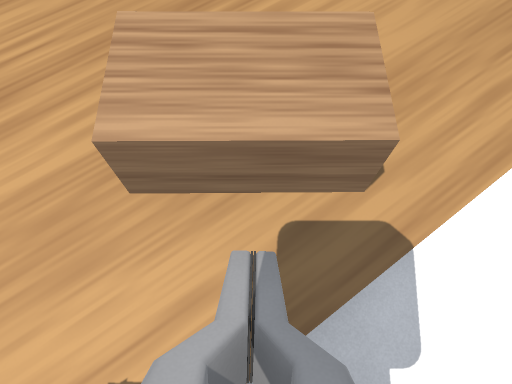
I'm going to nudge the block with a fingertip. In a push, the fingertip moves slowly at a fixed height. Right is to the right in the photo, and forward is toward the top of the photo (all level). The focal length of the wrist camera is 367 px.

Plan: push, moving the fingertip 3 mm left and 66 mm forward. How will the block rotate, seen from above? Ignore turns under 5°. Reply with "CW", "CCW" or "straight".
straight
